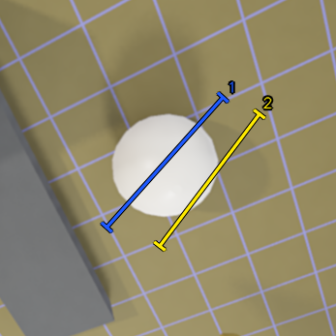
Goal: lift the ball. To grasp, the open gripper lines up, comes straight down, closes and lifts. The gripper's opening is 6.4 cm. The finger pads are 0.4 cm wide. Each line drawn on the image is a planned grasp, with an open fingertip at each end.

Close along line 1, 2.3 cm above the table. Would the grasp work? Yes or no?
Yes
